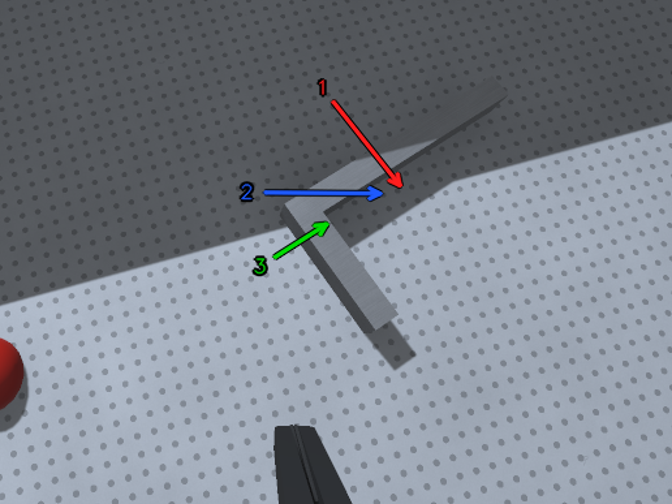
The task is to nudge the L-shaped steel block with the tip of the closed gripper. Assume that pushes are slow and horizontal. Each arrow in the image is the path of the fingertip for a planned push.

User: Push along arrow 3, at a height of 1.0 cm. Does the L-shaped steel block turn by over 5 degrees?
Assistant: No

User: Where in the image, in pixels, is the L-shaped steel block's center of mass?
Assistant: [379, 189]

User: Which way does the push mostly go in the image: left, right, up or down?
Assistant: right

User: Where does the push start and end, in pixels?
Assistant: From [275, 256] to [326, 224]
